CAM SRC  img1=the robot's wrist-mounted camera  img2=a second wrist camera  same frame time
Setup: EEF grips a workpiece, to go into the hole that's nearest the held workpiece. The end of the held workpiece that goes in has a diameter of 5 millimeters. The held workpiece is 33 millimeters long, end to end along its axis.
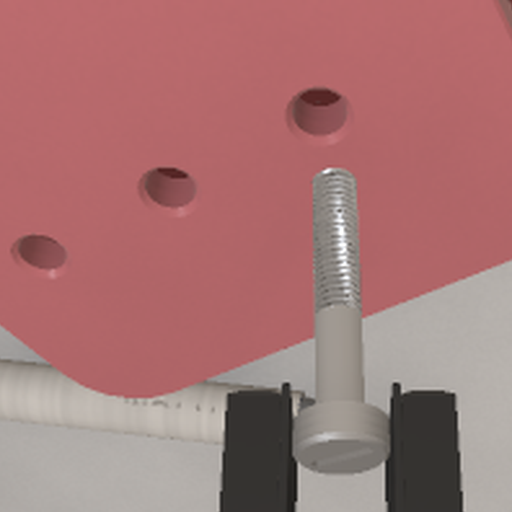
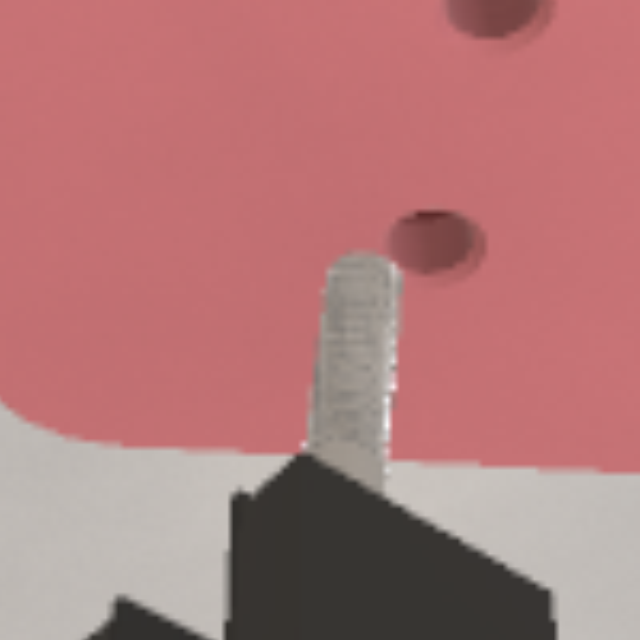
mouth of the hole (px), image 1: (319, 117)
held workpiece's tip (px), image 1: (334, 182)
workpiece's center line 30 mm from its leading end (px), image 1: (341, 429)
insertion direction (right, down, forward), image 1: [0.00, -0.85, 0.53]
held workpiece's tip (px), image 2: (364, 279)
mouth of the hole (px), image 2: (431, 249)
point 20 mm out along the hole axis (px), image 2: (467, 484)
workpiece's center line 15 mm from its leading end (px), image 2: (346, 442)
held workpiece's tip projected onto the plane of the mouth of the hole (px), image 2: (359, 232)
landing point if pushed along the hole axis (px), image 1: (334, 155)
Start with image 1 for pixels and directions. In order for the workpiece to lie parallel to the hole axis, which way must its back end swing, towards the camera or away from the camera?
towards
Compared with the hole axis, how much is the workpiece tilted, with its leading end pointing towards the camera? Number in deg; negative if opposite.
10
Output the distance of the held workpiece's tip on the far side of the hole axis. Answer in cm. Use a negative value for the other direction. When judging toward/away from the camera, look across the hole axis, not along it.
0.49
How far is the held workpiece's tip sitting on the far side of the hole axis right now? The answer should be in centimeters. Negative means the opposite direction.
0.49
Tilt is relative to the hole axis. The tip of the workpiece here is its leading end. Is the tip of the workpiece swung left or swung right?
It's swung left.
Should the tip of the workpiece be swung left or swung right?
It should be swung right.
